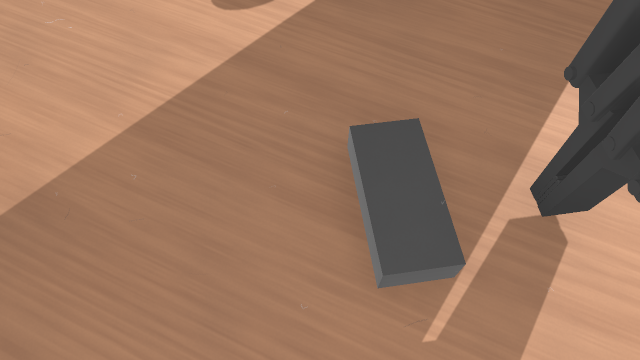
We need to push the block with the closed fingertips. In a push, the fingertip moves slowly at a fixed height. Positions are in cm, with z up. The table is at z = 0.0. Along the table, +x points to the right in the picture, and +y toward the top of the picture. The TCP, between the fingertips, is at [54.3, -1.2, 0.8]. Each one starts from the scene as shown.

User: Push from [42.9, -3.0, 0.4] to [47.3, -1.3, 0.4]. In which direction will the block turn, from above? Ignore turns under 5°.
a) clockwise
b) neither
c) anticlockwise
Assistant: b

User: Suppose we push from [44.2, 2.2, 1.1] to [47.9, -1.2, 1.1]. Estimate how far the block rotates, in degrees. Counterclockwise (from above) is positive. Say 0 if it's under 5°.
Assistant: -22

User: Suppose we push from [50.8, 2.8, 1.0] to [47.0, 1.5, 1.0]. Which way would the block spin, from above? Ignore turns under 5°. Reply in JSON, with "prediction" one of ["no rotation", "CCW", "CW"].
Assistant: {"prediction": "CCW"}

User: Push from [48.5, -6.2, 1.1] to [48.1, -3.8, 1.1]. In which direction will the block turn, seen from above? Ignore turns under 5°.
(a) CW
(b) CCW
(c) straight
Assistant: c

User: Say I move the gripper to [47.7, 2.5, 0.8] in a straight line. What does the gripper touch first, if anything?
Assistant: The block

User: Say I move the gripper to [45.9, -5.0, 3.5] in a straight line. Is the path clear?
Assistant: Yes

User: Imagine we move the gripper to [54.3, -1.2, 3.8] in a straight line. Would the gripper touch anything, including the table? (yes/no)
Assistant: no

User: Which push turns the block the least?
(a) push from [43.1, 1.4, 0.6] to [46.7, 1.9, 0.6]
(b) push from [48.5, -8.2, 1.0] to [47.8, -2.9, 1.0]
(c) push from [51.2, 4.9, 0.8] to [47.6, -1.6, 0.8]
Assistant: (b)

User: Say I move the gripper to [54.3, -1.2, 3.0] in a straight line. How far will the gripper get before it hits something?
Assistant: All the way

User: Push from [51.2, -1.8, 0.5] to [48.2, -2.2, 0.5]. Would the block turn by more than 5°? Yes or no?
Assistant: Yes
